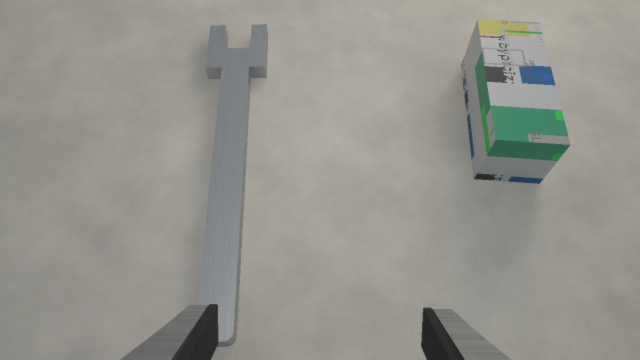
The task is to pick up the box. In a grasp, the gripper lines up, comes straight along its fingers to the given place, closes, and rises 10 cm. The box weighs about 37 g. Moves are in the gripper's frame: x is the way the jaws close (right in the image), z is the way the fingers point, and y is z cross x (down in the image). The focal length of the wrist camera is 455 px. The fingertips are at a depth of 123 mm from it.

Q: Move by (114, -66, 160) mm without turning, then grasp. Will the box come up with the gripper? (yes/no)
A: yes

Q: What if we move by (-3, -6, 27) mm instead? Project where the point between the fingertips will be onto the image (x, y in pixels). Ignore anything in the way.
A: (310, 270)

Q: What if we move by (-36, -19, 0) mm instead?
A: (186, 255)
